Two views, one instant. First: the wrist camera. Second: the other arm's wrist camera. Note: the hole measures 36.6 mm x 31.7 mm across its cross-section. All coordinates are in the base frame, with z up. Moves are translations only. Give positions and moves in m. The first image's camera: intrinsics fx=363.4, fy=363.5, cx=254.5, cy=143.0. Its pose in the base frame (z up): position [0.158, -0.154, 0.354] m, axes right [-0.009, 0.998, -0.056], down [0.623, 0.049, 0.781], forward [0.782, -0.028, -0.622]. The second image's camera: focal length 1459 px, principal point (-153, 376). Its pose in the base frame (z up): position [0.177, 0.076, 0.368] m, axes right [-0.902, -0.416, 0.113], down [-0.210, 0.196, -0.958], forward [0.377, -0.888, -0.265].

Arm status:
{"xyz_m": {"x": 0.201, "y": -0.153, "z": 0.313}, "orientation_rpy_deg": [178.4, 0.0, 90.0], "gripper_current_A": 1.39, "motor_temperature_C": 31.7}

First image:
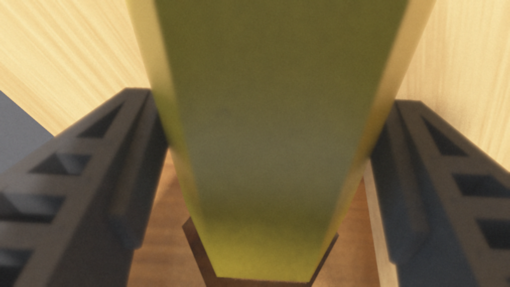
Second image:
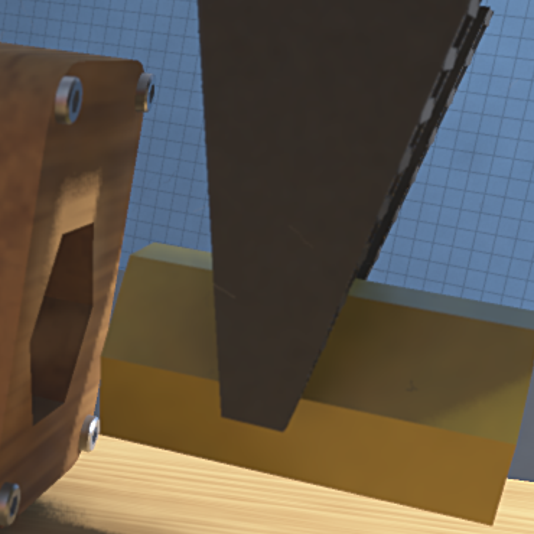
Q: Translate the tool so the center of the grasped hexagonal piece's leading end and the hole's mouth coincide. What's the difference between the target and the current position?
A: {"x": 0.011, "y": -0.001, "z": 0.000}
